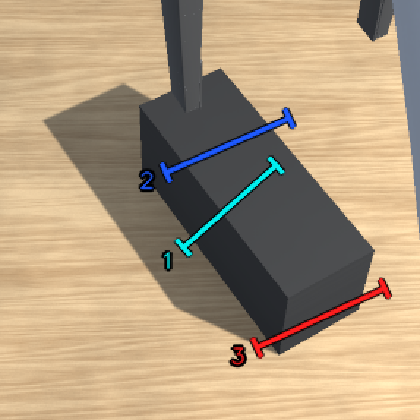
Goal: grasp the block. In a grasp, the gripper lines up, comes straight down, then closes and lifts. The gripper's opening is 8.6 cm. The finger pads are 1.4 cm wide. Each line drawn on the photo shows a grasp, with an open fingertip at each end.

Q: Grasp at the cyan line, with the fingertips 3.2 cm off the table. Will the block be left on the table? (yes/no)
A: no
